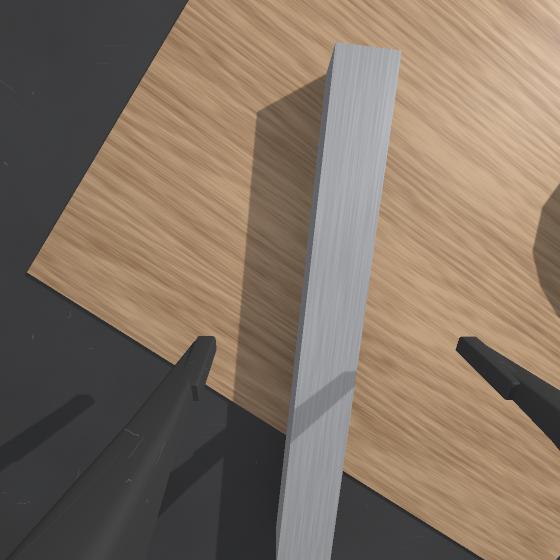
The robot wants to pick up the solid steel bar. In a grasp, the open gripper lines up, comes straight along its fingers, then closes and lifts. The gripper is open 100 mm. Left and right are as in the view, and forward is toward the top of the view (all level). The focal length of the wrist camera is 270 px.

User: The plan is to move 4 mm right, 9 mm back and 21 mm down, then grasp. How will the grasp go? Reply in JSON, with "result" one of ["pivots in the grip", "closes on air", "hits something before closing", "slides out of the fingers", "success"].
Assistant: {"result": "closes on air"}
